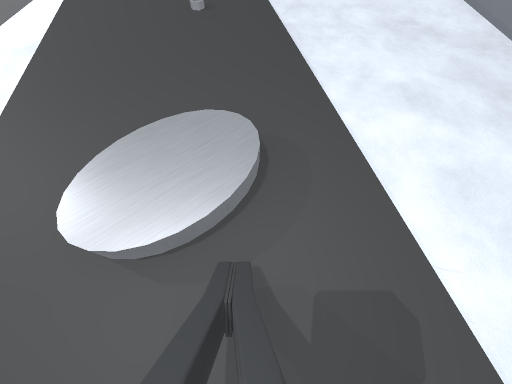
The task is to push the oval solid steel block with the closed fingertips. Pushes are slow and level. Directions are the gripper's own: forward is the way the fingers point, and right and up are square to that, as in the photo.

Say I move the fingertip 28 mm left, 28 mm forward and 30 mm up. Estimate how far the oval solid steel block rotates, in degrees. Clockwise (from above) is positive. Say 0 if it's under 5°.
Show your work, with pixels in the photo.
The push goes from (234, 276) to (191, 203).
In the photo, it goes mostly up.
The center of mass is at (174, 174).
The push's line passes through the center of mass.
Pushing up, through the center of mass, slides it with almost no turn.
Answer: 0

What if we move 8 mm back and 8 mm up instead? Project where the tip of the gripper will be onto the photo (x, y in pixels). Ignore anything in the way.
(232, 270)
